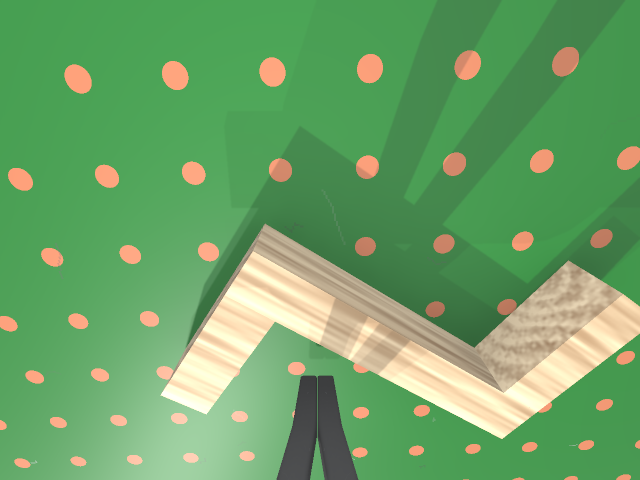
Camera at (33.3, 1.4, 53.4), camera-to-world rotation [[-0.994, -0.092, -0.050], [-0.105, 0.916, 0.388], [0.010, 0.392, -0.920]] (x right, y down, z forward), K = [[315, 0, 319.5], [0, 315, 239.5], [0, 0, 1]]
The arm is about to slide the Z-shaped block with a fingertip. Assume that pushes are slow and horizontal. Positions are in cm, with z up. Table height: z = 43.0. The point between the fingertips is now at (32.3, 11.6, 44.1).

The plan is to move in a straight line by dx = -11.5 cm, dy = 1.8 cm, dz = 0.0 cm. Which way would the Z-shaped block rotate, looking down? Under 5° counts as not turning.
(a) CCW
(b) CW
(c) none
c

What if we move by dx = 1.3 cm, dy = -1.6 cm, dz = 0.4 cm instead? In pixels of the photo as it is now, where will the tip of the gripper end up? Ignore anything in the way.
(285, 358)
